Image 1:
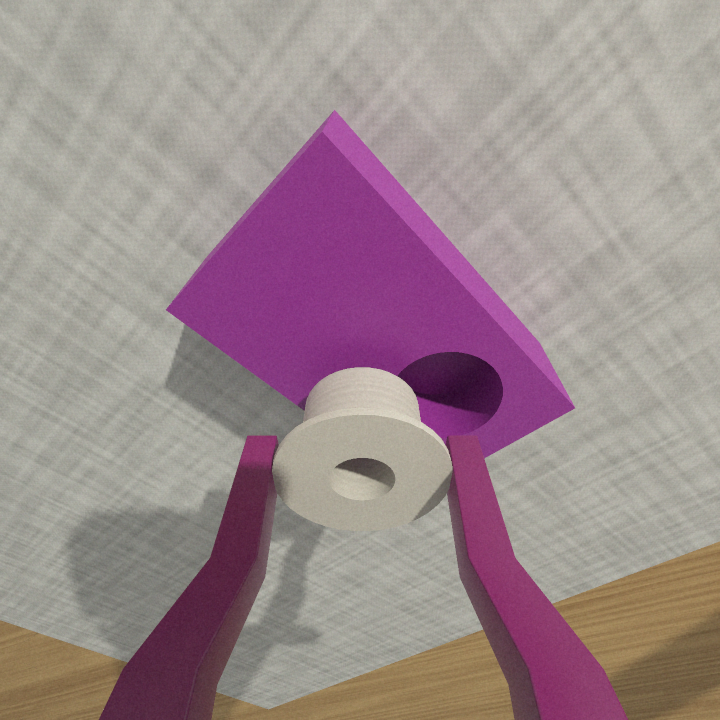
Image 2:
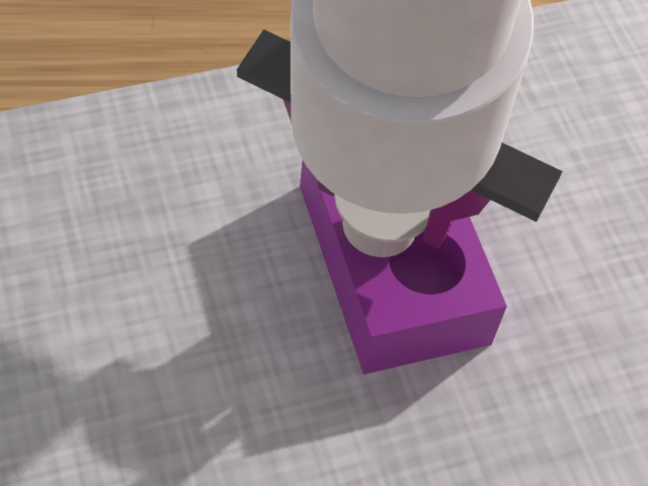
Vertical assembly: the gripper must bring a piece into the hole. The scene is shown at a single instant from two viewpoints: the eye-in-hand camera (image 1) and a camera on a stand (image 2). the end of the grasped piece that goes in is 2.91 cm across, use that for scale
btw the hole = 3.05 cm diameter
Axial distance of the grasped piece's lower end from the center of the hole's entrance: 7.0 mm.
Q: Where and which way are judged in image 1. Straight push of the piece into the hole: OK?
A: No. Move the piece 22 mm right and 4 mm to the far side. Then guide it straight in.
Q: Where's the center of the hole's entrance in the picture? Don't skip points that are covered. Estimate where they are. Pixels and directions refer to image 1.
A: (445, 398)
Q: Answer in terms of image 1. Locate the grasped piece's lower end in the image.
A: (361, 411)
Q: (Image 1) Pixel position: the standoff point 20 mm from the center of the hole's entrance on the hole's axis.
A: (456, 454)
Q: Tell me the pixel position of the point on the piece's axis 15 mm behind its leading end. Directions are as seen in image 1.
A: (362, 457)
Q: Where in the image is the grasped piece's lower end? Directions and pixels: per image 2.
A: (379, 225)
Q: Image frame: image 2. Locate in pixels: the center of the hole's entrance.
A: (427, 260)
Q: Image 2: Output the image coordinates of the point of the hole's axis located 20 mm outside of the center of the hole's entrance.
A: (434, 233)
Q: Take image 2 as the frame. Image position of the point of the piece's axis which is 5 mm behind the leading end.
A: (381, 218)
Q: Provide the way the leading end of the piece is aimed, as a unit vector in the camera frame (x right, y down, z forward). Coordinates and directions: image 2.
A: [-0.09, 0.51, 0.85]
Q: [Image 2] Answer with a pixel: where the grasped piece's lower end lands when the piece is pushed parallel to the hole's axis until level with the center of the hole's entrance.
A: (377, 234)
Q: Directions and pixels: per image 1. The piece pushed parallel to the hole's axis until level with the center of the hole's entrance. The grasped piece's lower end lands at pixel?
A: (362, 394)
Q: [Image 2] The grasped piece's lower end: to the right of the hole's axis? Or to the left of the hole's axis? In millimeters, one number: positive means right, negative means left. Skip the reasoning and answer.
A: -21
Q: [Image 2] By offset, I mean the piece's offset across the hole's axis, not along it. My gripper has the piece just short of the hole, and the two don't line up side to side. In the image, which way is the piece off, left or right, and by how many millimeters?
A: Left, 21 mm
